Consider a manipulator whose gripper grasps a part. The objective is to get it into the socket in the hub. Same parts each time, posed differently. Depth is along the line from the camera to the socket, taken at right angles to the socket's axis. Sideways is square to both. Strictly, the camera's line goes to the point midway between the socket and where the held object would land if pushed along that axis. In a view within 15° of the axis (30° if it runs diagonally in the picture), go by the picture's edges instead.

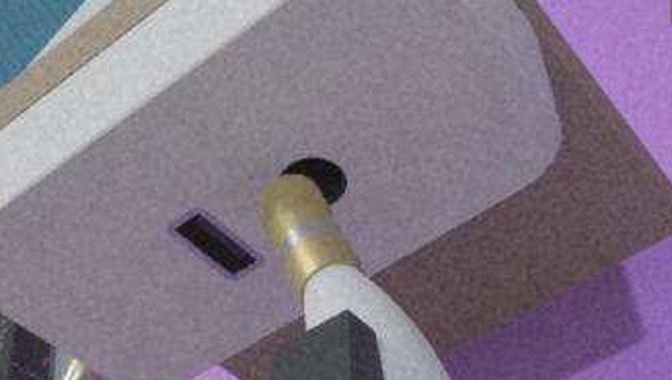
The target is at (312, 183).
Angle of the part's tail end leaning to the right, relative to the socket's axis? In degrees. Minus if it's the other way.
14
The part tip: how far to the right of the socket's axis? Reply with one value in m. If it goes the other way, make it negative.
-0.0033
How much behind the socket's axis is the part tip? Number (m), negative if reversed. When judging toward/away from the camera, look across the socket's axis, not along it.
-0.0019
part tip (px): (288, 201)
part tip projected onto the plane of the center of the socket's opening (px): (287, 173)

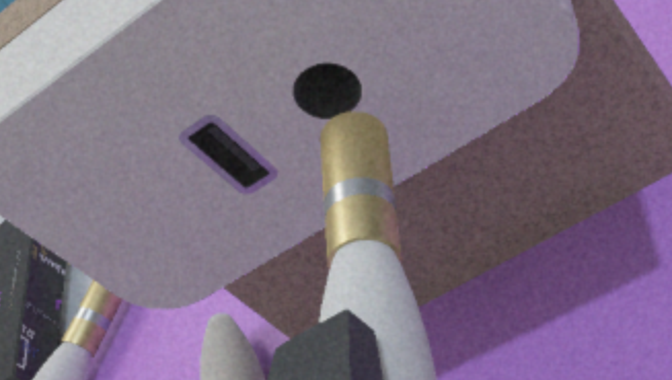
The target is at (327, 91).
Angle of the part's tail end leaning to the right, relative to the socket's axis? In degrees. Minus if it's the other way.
1
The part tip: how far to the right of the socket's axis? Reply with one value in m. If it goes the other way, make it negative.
0.0032
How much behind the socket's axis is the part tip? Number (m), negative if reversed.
-0.0023
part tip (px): (353, 135)
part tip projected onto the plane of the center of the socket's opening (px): (350, 76)

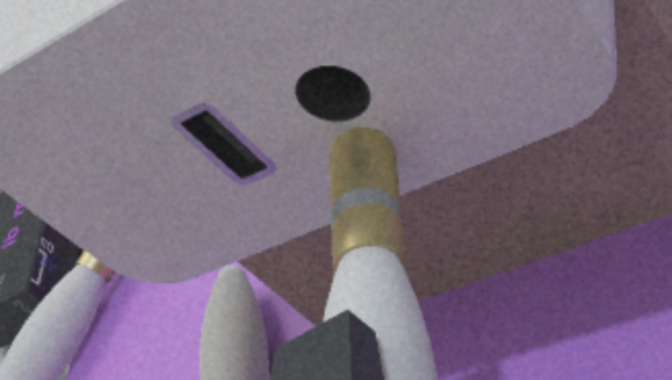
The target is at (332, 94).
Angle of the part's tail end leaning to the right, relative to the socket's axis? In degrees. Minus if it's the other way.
7
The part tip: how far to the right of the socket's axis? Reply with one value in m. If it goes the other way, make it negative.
0.0046
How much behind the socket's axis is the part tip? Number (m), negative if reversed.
0.0084
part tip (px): (362, 152)
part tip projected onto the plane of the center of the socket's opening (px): (362, 147)

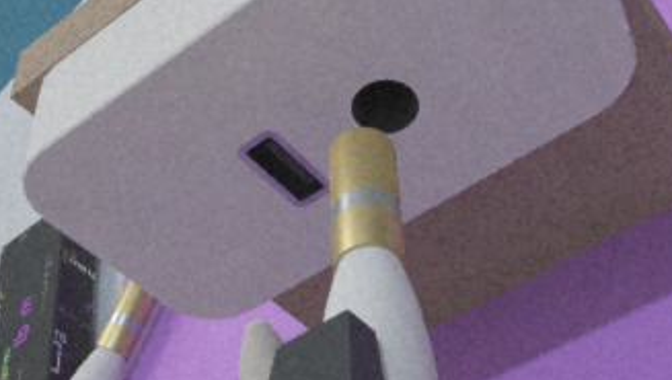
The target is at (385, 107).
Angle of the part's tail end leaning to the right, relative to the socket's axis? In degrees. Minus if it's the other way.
0
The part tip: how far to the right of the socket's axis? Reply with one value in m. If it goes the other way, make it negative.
-0.0035
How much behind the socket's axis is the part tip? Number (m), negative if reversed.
-0.0022
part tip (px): (362, 152)
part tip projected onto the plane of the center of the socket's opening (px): (358, 96)

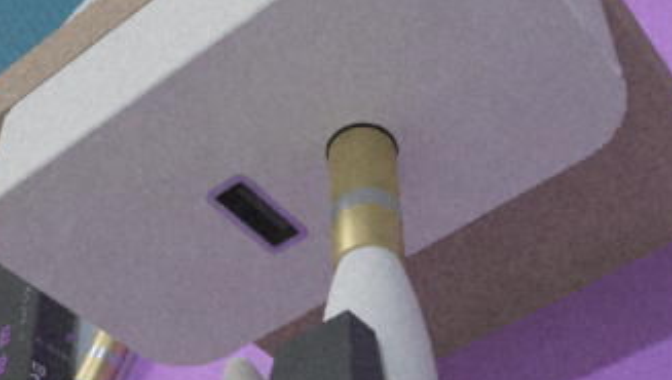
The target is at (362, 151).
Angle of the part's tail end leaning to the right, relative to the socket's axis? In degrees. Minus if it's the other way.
0
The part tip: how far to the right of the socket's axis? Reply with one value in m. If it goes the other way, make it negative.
0.0000
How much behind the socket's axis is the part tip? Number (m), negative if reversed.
0.0000
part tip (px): (362, 152)
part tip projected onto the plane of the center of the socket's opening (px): (362, 151)

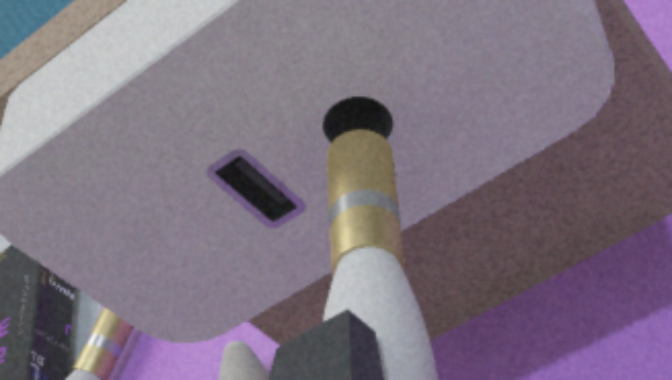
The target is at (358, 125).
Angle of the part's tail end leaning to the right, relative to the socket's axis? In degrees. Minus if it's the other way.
0
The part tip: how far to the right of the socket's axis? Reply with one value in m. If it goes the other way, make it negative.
-0.0001
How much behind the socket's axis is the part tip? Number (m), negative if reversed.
-0.0001
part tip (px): (359, 154)
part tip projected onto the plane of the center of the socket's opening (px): (357, 124)

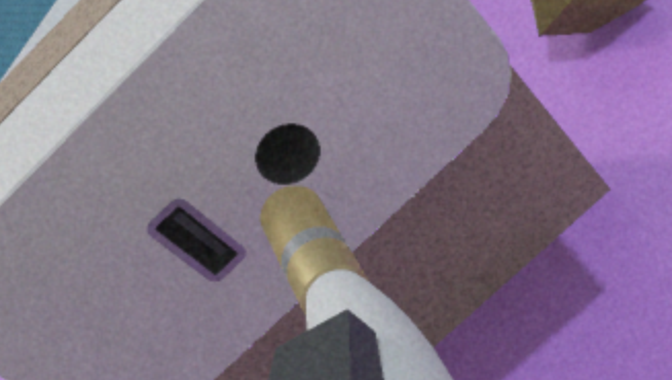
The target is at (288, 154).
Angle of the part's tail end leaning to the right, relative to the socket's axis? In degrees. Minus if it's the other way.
0
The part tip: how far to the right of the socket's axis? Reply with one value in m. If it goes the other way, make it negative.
-0.0036
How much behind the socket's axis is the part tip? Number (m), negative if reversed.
0.0019
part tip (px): (291, 213)
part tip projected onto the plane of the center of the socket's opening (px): (271, 178)

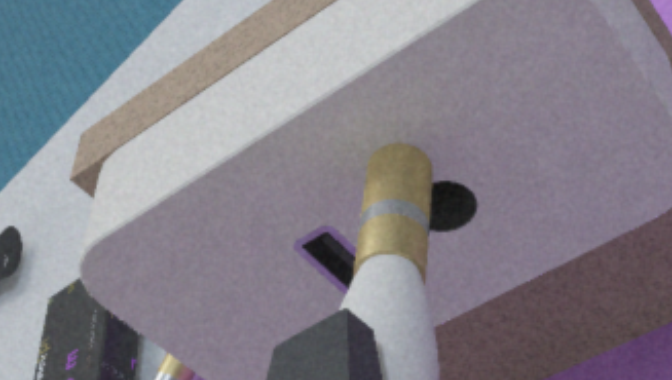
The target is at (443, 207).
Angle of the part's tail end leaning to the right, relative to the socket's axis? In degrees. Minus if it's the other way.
-5
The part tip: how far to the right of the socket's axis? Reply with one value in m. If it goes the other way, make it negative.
-0.0055
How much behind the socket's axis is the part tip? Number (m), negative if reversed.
-0.0080
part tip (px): (400, 168)
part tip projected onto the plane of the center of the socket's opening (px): (400, 163)
